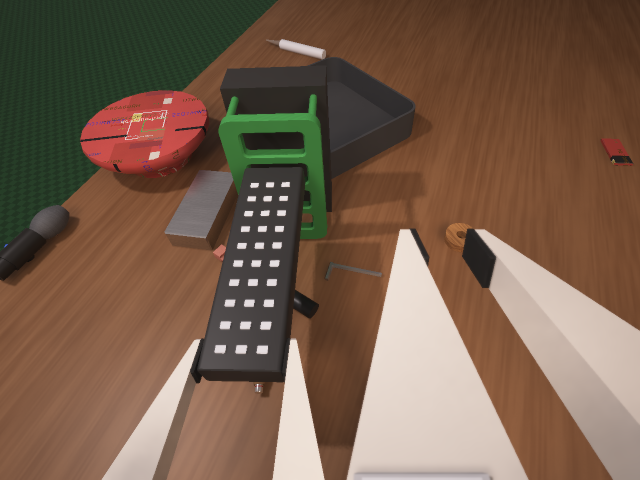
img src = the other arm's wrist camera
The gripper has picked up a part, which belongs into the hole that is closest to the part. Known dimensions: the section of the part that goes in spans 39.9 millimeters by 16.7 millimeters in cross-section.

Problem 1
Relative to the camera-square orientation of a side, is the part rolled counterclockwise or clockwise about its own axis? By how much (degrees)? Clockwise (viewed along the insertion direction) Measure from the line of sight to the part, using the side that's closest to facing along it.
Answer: Counterclockwise, 16°

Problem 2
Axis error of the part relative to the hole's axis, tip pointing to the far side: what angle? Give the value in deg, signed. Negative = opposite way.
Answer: -1

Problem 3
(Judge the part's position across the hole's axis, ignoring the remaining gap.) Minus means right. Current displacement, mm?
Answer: 1.8 mm

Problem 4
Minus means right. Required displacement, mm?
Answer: -1.8 mm

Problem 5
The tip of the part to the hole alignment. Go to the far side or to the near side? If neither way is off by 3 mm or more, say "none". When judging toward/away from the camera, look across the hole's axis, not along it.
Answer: Far side
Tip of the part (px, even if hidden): [275, 176]
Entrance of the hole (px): [278, 174]
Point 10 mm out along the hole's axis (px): [276, 184]
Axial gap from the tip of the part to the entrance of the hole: 8.1 mm
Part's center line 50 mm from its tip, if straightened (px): [266, 232]
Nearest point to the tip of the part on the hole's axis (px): [277, 182]
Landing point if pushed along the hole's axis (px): [276, 168]
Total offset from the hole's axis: 6.1 mm
